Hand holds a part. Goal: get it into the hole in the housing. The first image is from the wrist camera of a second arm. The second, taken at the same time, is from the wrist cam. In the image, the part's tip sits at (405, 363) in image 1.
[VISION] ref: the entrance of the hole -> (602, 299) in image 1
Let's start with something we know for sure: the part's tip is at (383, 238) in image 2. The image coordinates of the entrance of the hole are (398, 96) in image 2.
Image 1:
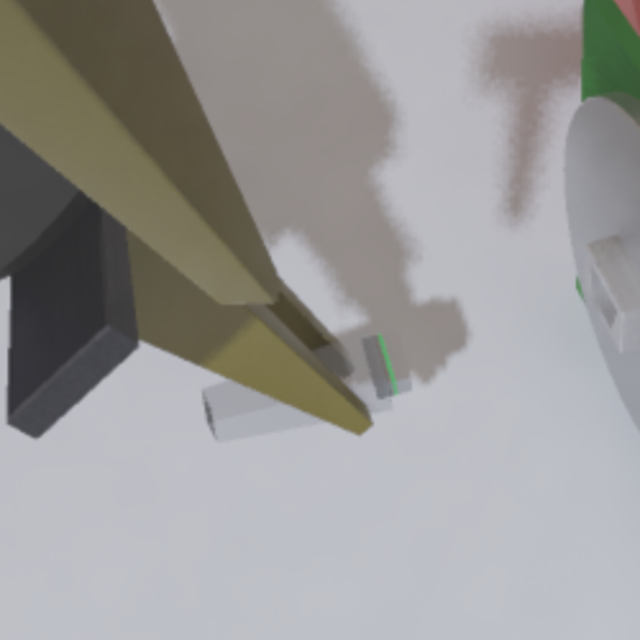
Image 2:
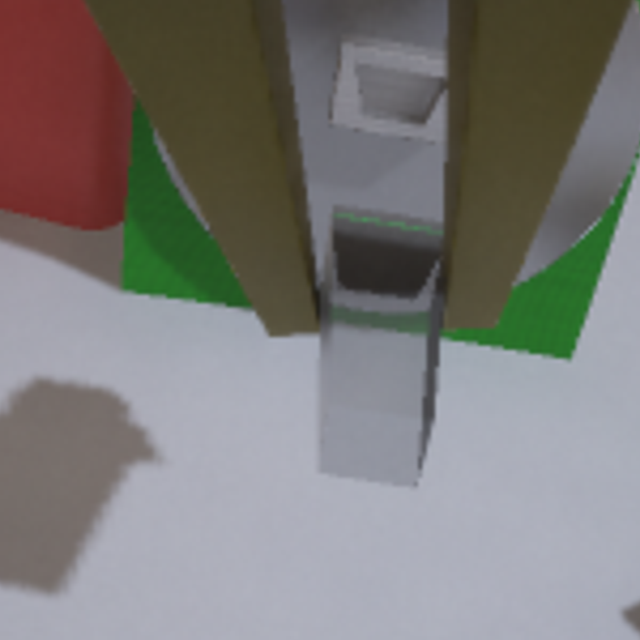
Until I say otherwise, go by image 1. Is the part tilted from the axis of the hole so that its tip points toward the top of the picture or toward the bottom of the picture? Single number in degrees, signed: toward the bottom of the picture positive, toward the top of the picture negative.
2
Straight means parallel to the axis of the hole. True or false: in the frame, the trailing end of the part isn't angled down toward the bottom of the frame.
True
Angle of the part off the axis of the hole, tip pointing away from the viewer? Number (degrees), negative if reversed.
-2
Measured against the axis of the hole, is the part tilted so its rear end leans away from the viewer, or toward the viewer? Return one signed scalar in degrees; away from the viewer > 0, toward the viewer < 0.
2
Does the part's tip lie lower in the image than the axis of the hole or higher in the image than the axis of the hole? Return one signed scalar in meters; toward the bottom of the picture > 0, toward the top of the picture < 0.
0.0008
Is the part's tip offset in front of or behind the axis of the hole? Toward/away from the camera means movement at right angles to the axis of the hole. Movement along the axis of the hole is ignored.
behind
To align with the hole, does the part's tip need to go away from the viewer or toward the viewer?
toward
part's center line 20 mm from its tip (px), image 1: (324, 385)
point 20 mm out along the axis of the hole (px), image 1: (524, 323)
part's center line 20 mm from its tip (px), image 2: (380, 309)
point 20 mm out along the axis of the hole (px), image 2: (404, 132)
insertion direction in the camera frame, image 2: [0.04, -0.61, 0.79]
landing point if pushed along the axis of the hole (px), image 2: (374, 122)
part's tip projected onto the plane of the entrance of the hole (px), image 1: (596, 304)
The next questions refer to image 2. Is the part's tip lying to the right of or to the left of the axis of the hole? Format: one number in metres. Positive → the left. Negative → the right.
0.0049
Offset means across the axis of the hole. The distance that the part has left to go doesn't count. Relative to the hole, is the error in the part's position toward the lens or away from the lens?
Away from the lens
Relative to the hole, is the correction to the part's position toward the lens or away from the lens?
Toward the lens
